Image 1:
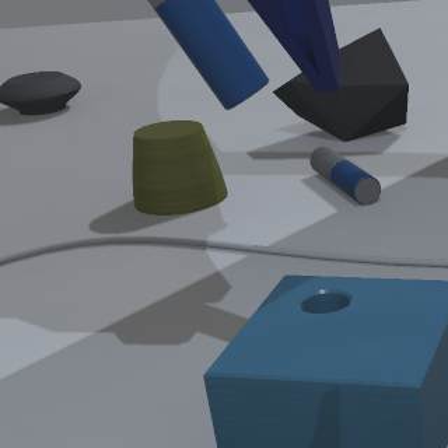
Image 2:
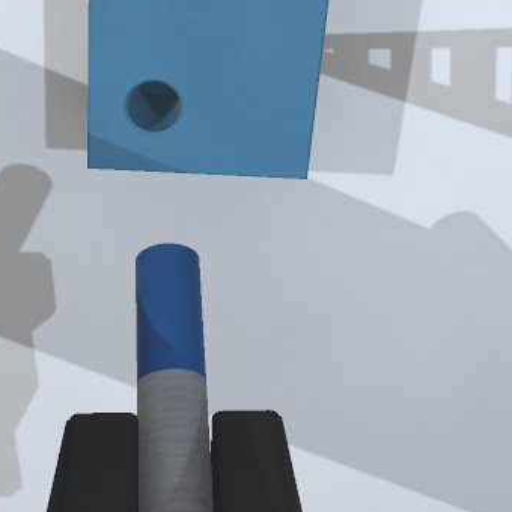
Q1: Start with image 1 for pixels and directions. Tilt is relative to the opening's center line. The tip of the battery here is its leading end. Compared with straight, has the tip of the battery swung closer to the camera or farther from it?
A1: closer
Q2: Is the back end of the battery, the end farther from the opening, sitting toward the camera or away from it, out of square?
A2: Away from it
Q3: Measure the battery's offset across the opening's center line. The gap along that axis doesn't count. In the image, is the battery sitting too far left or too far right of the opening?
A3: Left
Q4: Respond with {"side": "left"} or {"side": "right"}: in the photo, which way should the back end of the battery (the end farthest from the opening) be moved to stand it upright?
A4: {"side": "right"}
